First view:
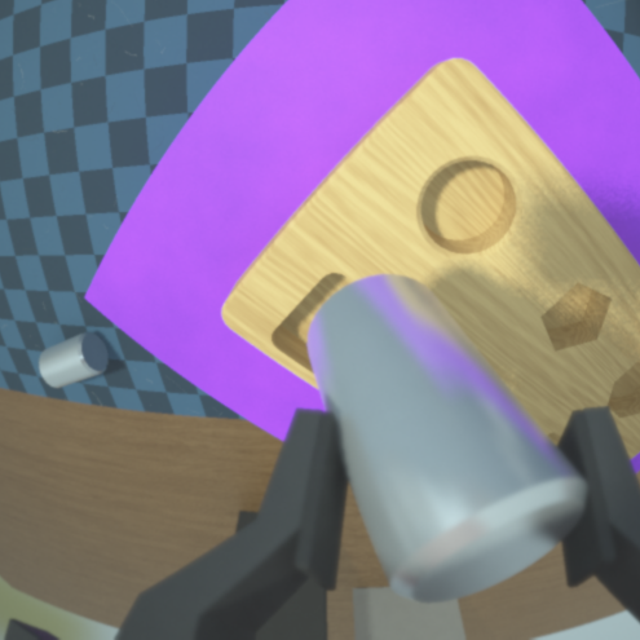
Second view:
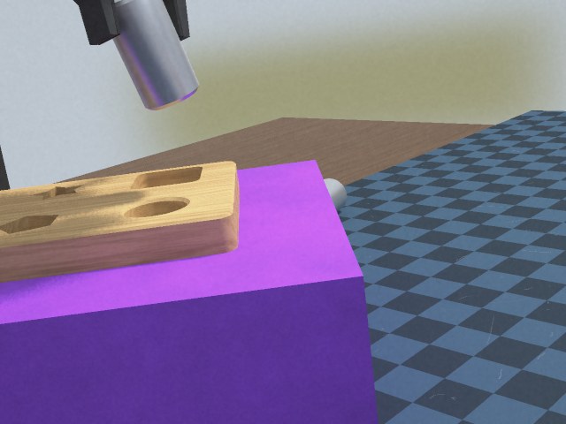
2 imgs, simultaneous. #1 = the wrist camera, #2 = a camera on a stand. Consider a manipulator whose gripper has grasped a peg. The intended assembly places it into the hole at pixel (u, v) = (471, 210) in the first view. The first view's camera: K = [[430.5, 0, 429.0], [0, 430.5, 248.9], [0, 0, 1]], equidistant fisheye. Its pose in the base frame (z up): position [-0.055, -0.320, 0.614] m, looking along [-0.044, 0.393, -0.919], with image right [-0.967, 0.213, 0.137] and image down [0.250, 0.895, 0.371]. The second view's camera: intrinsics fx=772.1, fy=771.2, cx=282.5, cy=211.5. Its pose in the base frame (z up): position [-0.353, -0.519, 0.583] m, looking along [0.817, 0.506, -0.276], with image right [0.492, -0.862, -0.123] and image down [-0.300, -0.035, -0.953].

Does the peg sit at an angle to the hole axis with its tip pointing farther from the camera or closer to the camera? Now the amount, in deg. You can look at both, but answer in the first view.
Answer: 9.9° closer

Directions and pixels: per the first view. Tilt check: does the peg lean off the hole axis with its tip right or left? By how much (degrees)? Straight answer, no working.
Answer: 12.8° left

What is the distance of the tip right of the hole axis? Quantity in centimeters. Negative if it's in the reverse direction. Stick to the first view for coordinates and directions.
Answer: -3.4

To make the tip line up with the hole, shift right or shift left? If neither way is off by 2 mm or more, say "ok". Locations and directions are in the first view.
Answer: right

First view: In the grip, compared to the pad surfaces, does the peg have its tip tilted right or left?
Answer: left

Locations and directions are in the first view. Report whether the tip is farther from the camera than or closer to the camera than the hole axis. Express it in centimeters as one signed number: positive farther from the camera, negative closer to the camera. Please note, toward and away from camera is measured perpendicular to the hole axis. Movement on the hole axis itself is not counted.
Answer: +0.1

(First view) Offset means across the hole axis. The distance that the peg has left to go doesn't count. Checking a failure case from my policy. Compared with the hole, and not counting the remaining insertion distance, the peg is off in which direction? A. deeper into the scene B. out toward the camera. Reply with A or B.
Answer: A
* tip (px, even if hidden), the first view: [374, 330]
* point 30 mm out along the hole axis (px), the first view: [498, 244]
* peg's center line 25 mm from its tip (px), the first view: [417, 413]
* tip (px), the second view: [173, 98]
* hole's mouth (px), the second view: [155, 206]
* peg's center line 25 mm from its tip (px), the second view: [152, 53]
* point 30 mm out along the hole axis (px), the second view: [144, 146]
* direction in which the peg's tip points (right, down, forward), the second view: [0.36, 0.85, 0.39]
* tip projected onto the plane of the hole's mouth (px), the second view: [188, 187]
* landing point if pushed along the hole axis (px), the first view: [371, 249]

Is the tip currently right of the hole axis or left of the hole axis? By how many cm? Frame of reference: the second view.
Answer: 1.8 cm right

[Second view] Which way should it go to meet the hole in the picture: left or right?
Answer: Left
